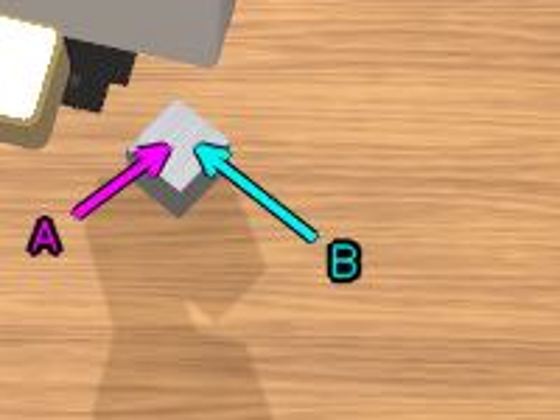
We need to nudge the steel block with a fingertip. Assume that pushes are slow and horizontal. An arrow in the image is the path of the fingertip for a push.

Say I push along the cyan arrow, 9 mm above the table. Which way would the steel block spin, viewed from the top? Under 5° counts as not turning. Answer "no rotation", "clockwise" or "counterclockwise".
counterclockwise
